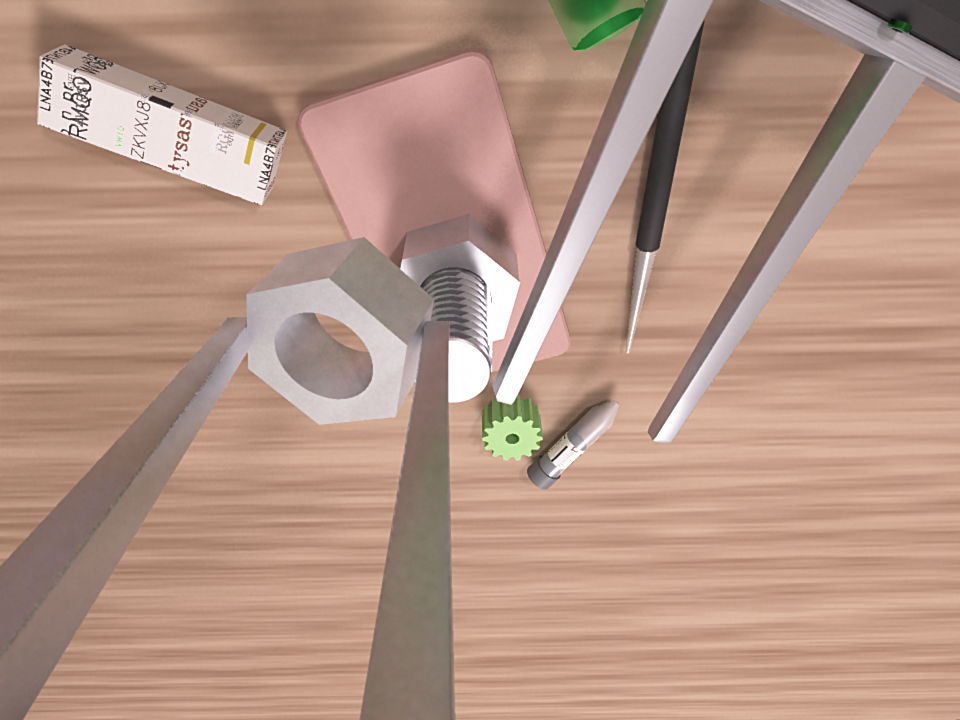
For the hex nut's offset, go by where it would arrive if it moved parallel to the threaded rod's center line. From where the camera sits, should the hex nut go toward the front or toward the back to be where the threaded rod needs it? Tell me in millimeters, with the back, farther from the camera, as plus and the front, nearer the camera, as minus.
+20.0 mm
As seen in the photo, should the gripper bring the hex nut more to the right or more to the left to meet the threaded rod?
It should bring it more to the right.
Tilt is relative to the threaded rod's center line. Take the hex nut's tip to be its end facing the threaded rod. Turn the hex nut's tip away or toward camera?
away
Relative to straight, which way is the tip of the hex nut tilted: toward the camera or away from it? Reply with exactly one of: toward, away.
toward
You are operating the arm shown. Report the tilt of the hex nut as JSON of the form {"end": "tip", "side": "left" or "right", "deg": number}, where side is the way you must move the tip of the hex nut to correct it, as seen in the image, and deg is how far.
{"end": "tip", "side": "left", "deg": 14}
